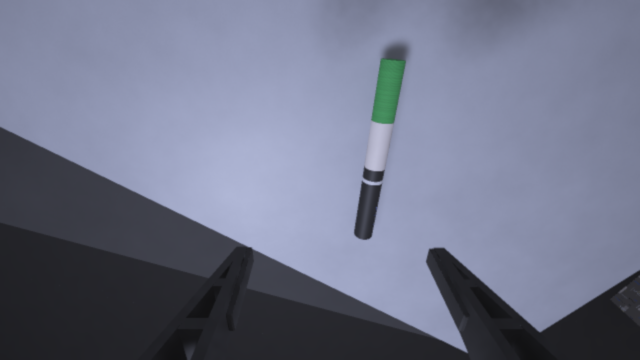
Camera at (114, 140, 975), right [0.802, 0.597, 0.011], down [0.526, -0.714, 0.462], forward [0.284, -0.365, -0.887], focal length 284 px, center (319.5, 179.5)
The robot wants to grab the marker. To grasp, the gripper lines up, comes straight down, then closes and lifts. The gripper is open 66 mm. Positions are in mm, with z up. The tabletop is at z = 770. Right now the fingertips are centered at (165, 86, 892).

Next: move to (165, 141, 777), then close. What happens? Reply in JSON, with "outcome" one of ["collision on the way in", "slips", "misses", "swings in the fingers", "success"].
{"outcome": "success"}
